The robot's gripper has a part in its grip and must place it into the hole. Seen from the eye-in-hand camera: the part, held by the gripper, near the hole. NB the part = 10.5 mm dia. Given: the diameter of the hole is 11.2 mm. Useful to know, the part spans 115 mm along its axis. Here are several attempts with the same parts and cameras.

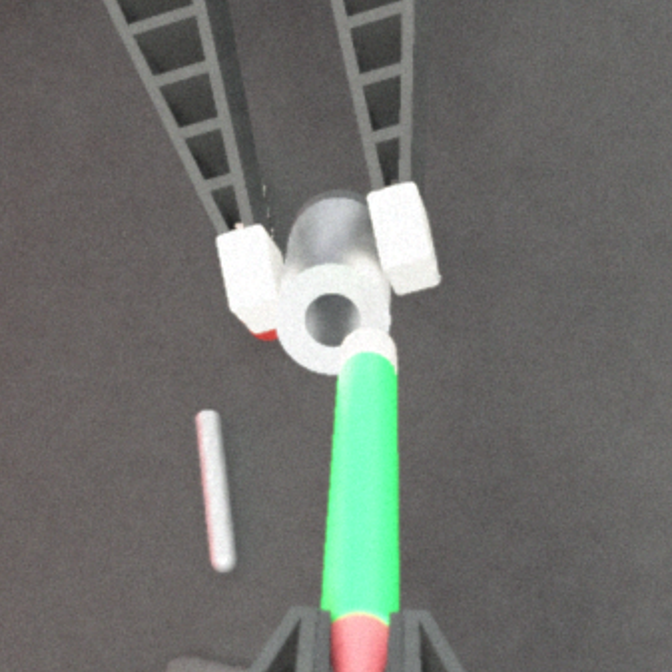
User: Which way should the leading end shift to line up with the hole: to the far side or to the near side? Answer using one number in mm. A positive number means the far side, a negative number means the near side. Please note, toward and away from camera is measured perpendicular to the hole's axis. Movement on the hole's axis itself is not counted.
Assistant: -1.4

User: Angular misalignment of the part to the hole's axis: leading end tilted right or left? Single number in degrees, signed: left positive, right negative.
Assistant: 0

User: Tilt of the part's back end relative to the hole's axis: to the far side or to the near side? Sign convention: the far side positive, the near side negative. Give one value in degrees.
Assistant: 0

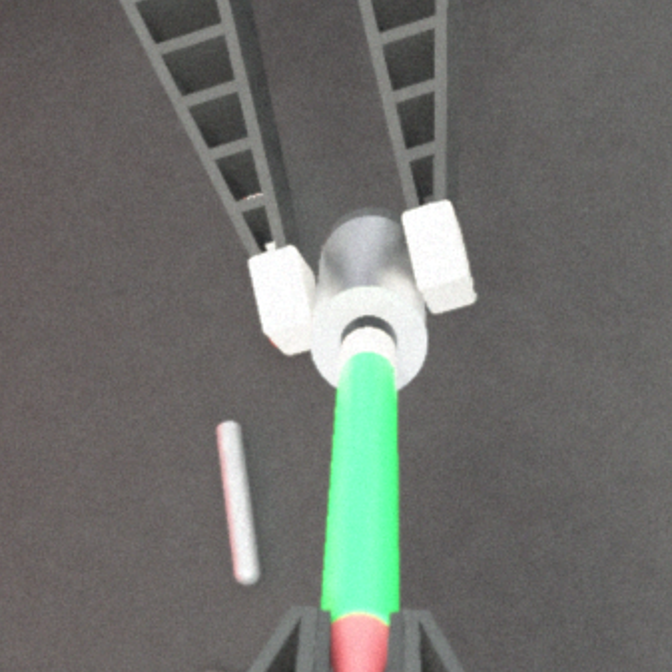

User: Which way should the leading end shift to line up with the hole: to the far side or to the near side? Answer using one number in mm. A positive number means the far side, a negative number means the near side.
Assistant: 0.0

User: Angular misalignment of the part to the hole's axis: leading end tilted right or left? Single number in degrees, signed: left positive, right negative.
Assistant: 0

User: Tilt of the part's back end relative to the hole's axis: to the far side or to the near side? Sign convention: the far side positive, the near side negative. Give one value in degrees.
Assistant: 0

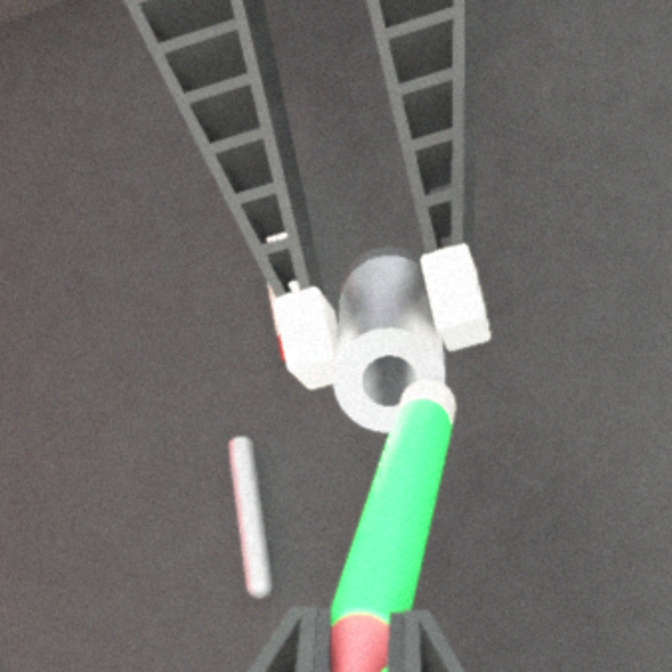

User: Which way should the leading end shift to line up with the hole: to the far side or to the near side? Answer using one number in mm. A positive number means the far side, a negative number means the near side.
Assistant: +0.5

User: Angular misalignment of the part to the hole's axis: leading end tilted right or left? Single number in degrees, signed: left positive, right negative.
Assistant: -6

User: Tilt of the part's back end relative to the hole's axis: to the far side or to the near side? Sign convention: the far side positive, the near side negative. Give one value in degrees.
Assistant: -6
